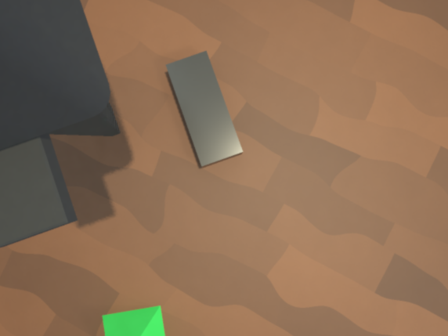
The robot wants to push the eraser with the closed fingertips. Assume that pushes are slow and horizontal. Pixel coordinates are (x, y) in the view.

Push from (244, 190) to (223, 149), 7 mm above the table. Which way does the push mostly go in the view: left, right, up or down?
up

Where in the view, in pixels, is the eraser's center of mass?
(204, 110)

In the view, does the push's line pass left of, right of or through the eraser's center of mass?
Through it

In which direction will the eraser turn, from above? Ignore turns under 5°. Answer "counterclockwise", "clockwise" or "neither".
neither
